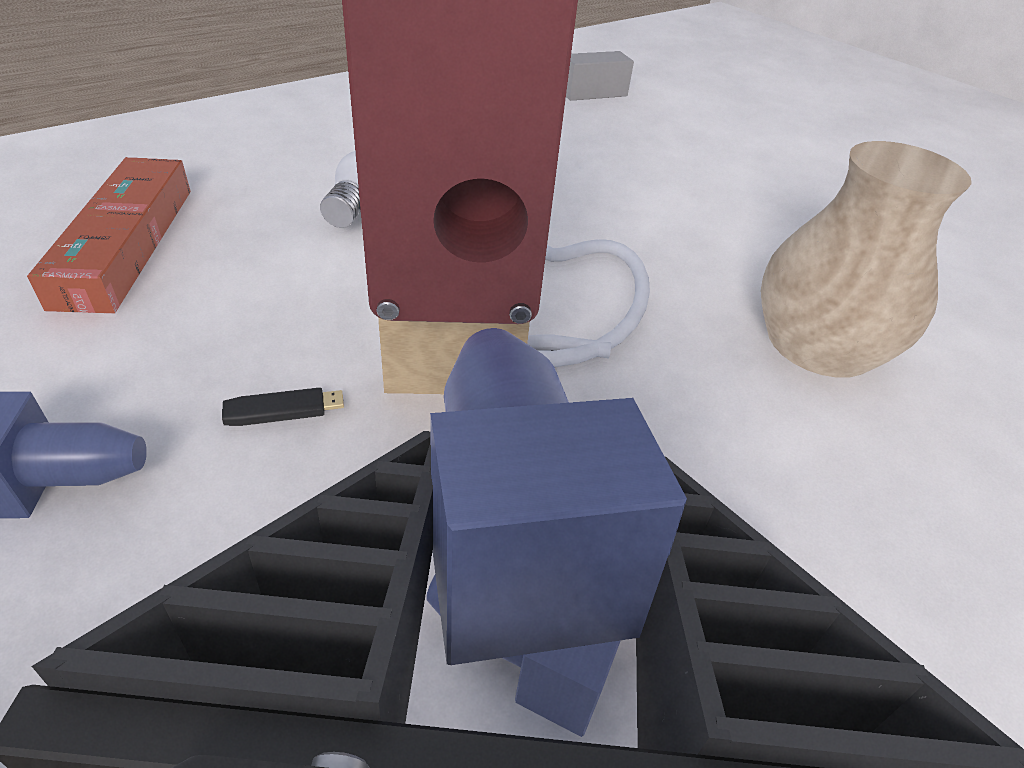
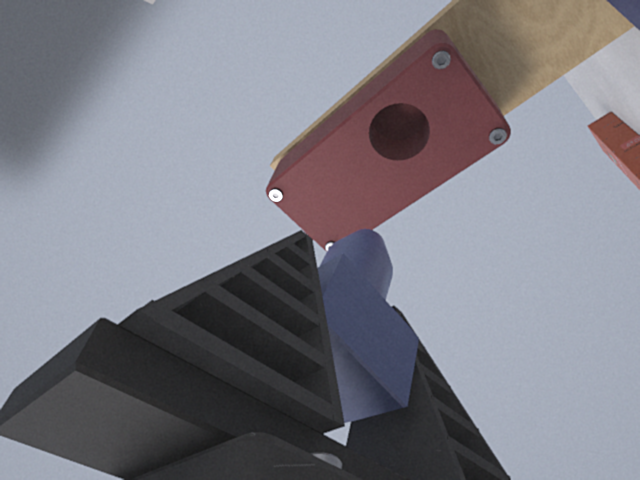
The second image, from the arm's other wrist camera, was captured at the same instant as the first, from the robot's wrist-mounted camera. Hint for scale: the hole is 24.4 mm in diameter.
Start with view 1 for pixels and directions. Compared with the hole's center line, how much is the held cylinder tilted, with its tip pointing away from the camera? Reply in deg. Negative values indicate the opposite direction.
6

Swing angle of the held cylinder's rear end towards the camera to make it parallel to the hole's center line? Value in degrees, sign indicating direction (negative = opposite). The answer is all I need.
-6

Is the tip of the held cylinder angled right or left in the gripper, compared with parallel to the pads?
left

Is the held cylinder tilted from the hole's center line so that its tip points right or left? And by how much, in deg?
left, 8 degrees

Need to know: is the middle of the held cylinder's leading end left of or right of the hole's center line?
right

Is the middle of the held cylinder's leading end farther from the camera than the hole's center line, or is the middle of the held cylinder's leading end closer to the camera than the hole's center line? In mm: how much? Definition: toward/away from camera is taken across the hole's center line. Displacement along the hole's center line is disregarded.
closer, 12.1 mm
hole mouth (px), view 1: (480, 222)
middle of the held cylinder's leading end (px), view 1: (490, 352)
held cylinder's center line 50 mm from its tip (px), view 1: (559, 590)
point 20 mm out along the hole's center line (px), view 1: (482, 266)
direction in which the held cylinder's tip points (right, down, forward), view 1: [-0.19, -0.60, 0.77]
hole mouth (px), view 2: (399, 133)
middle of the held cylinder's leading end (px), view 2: (367, 243)
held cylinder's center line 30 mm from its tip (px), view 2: (339, 313)
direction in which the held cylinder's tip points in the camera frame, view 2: [0.30, -0.53, 0.79]
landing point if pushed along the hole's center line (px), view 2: (375, 150)
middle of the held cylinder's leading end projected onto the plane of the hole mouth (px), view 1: (483, 178)
